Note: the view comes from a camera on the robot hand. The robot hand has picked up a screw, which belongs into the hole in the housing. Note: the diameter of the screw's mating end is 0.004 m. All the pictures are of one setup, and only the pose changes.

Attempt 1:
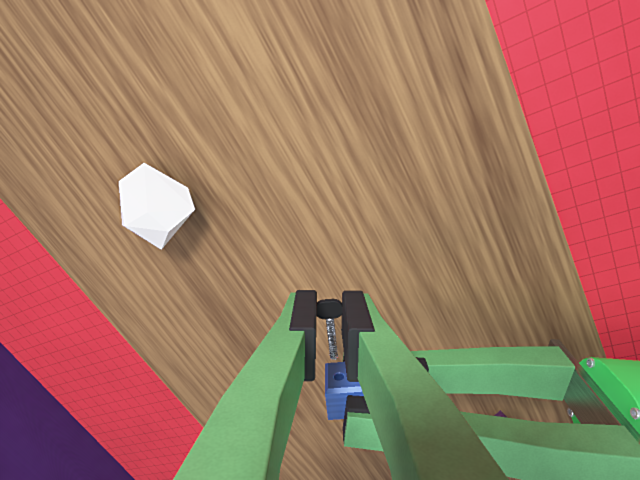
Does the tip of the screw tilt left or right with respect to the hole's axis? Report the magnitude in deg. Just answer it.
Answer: 0°
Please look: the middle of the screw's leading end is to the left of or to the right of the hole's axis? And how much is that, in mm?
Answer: 1.4 mm left

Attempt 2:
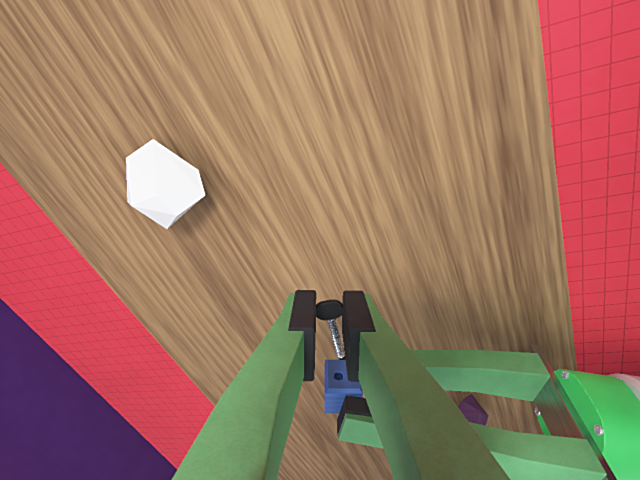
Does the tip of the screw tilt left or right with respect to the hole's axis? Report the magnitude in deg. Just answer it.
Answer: 14° right
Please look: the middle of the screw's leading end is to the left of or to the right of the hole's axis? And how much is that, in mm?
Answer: 0.7 mm right

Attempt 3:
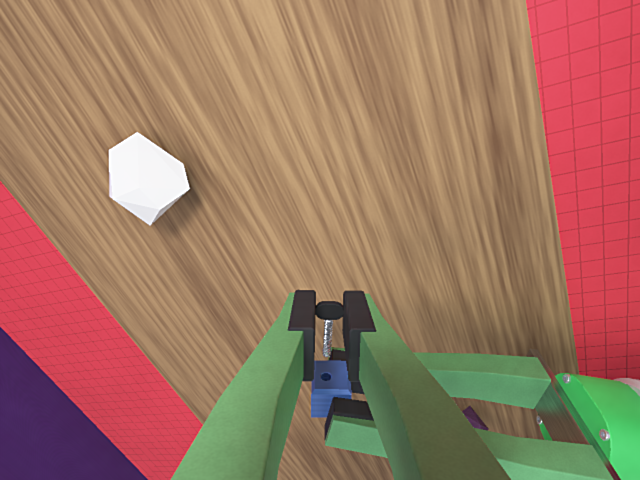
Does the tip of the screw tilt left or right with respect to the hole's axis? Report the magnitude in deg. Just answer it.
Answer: 2° left
